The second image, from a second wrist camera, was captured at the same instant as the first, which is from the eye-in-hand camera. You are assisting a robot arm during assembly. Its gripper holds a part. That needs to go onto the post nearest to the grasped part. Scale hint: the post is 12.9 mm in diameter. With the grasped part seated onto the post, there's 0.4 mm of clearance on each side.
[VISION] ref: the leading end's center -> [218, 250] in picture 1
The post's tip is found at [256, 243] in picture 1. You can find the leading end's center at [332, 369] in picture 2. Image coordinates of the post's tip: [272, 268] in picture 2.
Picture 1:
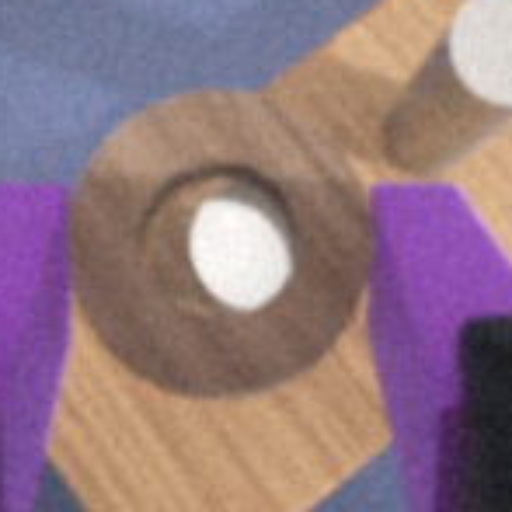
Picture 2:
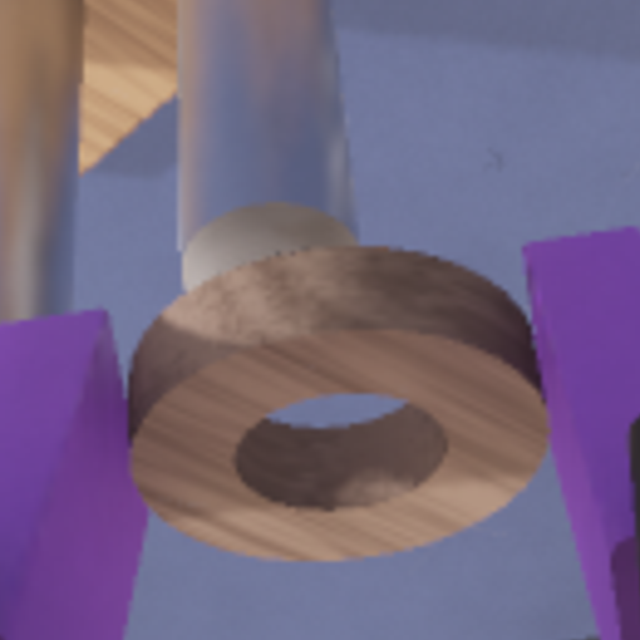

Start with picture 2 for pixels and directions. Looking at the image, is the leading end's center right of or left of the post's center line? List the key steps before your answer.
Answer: Leading end at [332, 369], post at [272, 268]
Gap along the axis ≈ 11.6 mm
Pushed straight on, it lands at [321, 245]
Its miss has a component of 50.5 px right
Scale that way ≈ 14.15 px/mm
Offset = 50.5 / 14.15 = 3.6 mm
So: Right

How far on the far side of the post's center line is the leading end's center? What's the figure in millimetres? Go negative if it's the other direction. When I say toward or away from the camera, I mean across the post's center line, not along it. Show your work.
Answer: Leading end at [332, 369], post at [272, 268]
Gap along the axis ≈ 11.6 mm
Pushed straight on, it lands at [321, 245]
Its miss has a component of 18.7 px towards the camera
Scale that way ≈ 9.99 px/mm
Offset = 18.7 / 9.99 = 1.9 mm
So: -1.9

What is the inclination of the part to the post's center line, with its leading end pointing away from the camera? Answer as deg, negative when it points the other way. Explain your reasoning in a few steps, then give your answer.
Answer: Leading end at [332, 369]
10 mm back along its center line: [346, 502]
If it were straight, that would be at [344, 491]
The difference has a component of 12.0 px away from the camera
At about 10.07 px/mm, that's 12.0 / 10.07 = 1.2 mm
Its rear end leans asin(1.2 / 10) = 7° that way, so its leading end points towards the camera
So: -7
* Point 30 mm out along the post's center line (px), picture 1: [266, 216]
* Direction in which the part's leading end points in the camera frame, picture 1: [0.00, 0.33, 0.95]
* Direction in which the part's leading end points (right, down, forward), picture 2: [-0.08, -0.73, 0.68]
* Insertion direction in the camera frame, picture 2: [-0.07, -0.64, 0.76]
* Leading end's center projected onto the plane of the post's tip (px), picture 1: [218, 258]
